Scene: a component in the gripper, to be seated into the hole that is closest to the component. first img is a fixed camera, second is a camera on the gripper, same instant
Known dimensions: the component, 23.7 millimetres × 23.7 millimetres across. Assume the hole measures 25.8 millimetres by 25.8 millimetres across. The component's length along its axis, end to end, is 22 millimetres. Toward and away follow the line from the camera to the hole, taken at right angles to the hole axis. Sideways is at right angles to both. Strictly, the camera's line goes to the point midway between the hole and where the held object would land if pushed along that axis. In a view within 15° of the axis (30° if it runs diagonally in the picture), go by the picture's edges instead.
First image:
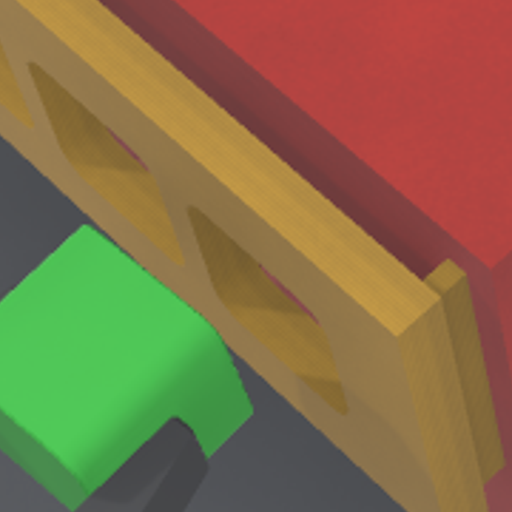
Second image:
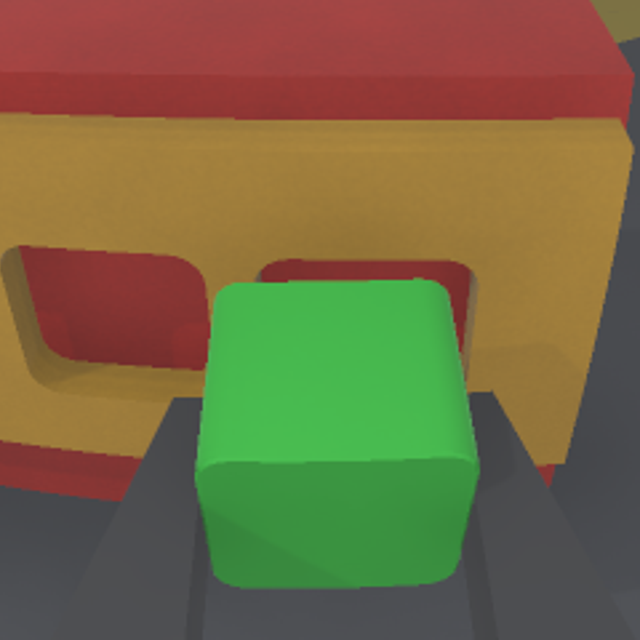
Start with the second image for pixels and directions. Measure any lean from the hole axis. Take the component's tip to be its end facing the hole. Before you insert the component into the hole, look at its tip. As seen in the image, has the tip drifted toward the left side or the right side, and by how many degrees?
The left side, 4 degrees
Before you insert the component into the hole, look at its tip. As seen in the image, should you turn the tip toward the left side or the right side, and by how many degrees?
The right side, 4 degrees
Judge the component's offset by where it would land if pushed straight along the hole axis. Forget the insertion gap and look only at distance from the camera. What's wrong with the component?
Too close to the camera.
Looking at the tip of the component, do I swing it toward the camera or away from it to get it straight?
Away
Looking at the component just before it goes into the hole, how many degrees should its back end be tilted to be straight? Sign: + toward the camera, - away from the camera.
+3°
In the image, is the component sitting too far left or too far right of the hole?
Left
